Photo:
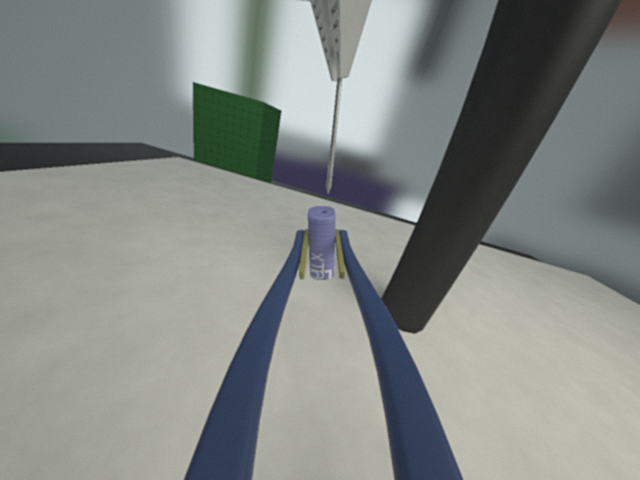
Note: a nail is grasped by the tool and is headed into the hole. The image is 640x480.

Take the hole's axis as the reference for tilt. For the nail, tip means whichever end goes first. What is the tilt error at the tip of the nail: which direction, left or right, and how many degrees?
Left, 5.6°
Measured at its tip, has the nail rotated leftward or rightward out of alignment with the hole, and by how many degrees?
Leftward, 5.6°
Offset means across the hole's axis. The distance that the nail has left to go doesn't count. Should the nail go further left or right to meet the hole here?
left
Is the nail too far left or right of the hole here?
right
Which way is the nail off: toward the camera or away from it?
Toward the camera, 3.2 mm.
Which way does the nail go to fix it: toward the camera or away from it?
Away from the camera, 3.2 mm.
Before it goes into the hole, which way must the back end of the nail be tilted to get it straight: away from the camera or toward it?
The back end must be tilted 14.8° toward the camera.
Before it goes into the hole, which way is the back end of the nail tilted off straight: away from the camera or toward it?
The back end is tilted 14.8° away from the camera.
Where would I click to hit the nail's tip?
(327, 193)
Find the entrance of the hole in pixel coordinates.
(323, 211)
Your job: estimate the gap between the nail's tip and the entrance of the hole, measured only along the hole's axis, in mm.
11.3
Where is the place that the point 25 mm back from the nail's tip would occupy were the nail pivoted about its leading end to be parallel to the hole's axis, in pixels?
(328, 142)
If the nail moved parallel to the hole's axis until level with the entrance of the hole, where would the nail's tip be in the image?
(327, 213)
